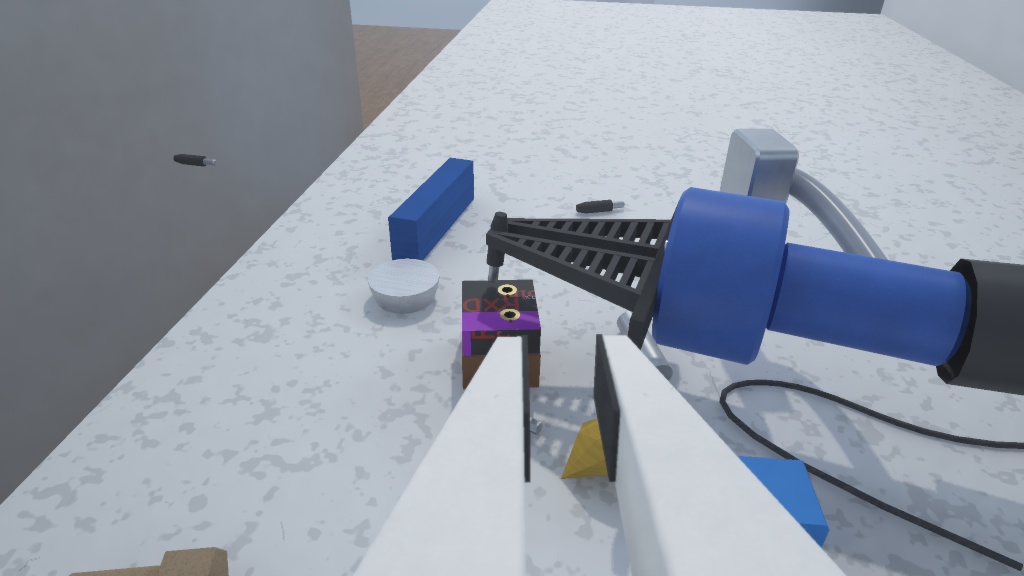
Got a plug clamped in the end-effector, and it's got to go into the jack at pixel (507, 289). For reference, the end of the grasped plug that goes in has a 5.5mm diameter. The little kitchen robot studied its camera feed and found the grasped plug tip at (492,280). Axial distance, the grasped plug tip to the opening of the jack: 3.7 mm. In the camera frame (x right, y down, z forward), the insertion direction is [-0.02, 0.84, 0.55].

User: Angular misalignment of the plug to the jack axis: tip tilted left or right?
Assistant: left

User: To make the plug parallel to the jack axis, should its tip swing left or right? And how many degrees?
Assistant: 6° right

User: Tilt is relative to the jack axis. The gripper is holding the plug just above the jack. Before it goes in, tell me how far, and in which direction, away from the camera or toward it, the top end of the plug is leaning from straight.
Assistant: 3 degrees, away from the camera

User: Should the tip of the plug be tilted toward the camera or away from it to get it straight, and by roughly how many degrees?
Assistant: Away from the camera, 3°

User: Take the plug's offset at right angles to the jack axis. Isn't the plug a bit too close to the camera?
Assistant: No

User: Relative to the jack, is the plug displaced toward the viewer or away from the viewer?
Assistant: Away from the viewer
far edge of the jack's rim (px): (507,286)
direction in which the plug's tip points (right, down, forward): [-0.12, 0.86, 0.49]
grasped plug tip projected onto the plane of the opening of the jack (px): (492,286)
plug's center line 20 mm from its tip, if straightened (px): (492,248)
